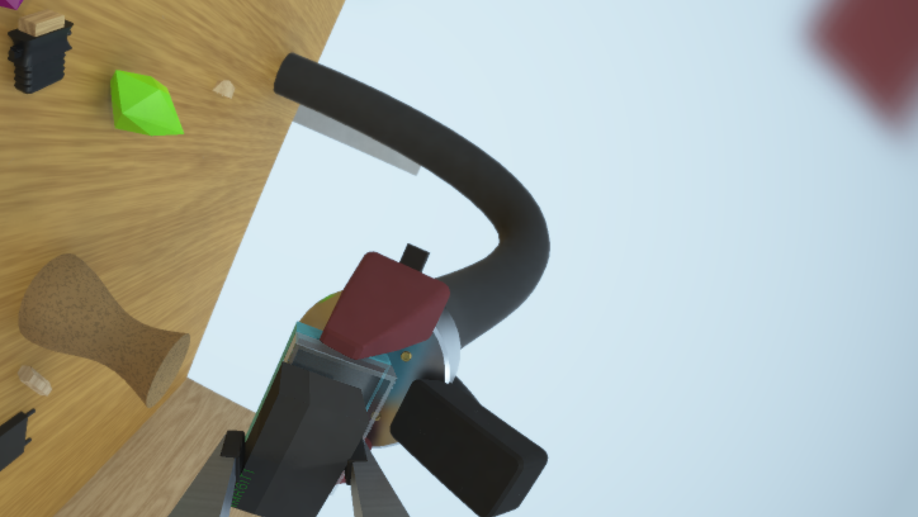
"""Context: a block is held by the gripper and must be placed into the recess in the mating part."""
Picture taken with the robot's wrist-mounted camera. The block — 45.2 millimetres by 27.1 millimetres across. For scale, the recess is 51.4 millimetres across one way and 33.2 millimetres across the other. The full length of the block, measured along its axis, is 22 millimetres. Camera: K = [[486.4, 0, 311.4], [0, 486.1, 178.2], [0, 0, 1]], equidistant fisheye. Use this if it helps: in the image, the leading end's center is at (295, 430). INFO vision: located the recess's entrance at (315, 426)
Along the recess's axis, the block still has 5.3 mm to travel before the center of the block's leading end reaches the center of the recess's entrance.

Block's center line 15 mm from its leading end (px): (294, 455)
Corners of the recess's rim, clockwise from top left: (298, 348), (391, 381), (330, 492), (244, 465)
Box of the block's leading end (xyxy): [234, 361, 361, 489]
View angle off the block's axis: 32°
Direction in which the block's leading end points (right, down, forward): [-0.01, -0.04, 1.00]
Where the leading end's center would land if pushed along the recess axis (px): (295, 422)
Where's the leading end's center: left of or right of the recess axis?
Left
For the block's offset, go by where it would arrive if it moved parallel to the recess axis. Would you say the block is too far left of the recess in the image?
Yes
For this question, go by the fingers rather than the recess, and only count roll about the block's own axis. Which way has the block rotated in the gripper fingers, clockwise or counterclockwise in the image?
Clockwise
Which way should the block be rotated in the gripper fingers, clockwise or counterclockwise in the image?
Counterclockwise
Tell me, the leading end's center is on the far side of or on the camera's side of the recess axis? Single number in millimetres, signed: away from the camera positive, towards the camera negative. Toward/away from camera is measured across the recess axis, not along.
-1.8
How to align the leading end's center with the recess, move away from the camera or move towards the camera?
Away
